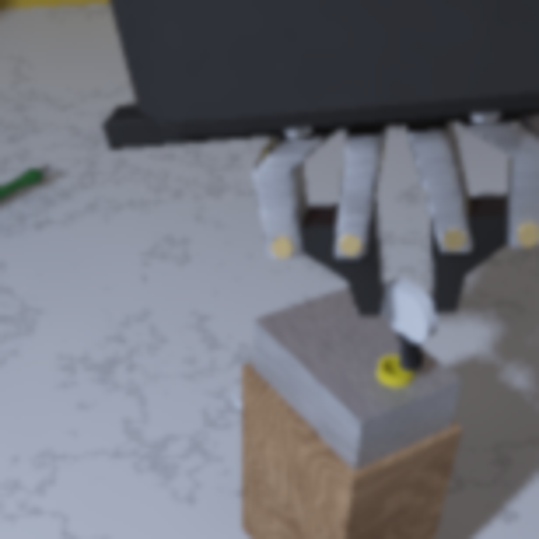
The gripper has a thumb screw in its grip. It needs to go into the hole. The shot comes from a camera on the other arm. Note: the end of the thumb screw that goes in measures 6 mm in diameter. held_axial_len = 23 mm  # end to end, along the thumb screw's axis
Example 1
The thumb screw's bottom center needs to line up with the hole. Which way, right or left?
Left
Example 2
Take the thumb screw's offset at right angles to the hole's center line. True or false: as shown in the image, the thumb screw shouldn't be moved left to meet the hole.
False
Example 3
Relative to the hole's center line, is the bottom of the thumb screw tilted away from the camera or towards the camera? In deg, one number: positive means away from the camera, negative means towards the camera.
0
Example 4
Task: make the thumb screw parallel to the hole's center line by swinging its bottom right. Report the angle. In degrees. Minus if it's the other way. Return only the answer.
-11
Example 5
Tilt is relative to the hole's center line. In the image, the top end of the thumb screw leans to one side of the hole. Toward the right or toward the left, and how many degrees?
Toward the left, 11°
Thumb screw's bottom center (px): [411, 365]
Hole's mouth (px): [397, 366]
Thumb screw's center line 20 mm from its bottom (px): [407, 295]
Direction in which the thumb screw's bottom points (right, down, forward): [0.15, 0.72, 0.68]
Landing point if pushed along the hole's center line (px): [410, 369]
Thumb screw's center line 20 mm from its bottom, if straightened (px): [423, 296]
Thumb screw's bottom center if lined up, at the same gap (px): [397, 362]
